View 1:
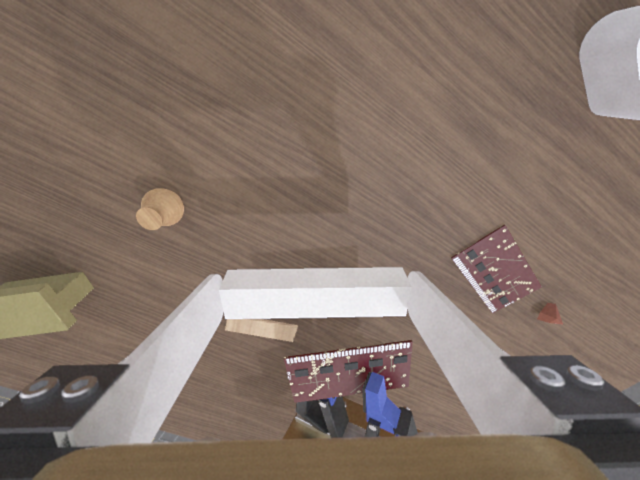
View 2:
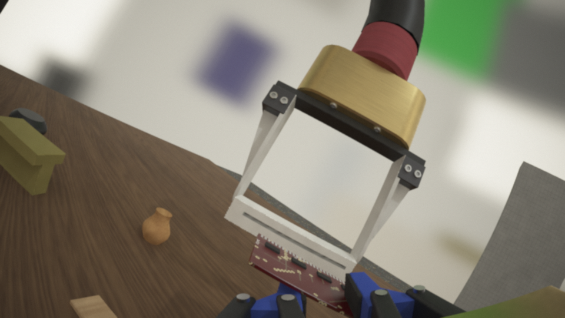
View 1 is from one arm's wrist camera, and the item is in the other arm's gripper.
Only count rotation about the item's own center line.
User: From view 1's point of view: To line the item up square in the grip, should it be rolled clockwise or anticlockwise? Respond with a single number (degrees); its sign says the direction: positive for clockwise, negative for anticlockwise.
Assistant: 32
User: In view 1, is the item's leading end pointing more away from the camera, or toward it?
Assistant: toward
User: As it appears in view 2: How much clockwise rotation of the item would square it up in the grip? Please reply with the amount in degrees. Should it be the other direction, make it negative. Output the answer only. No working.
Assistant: -32
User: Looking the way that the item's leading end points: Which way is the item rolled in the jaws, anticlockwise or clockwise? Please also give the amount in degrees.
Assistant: clockwise, 32°
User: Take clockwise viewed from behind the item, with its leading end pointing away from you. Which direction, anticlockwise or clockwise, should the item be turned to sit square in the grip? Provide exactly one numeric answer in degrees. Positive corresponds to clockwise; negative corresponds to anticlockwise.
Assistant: -32
